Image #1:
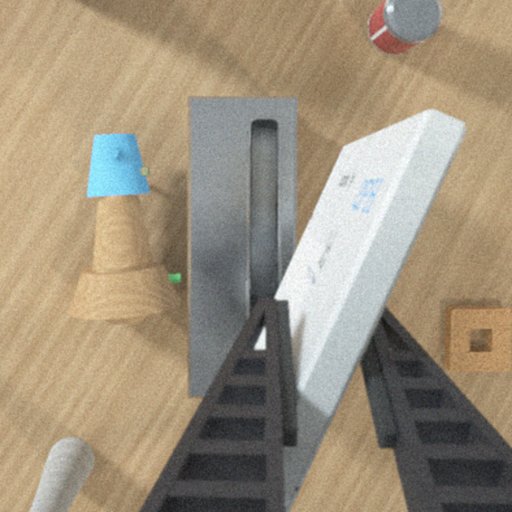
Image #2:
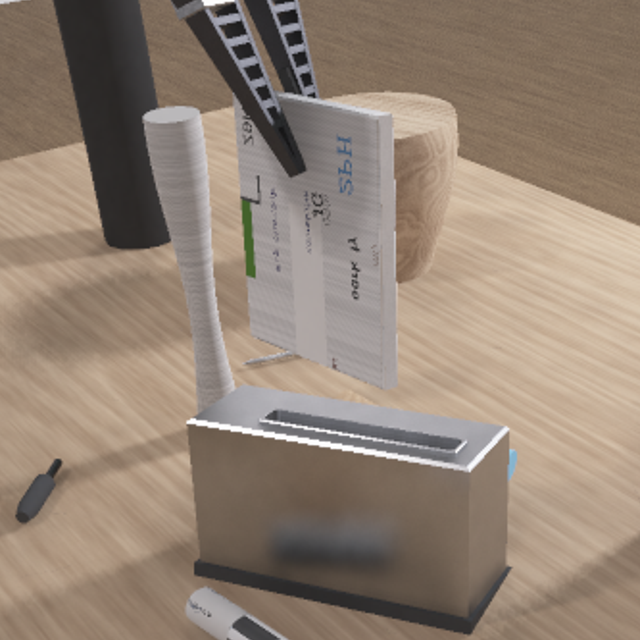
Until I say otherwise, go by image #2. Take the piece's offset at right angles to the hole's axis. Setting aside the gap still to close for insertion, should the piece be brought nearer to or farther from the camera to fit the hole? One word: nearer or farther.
farther
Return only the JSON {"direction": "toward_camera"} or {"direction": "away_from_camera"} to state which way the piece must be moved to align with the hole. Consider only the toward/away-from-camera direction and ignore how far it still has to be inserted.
{"direction": "away_from_camera"}
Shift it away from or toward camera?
Away
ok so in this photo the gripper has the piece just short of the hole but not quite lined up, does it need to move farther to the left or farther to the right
farther to the right
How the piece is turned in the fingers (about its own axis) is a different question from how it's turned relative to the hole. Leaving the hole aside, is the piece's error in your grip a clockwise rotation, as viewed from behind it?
Yes
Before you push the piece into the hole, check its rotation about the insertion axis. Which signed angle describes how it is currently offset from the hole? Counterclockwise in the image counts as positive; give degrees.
-24°
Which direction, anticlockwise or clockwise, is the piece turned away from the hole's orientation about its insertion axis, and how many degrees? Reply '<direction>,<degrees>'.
clockwise,24
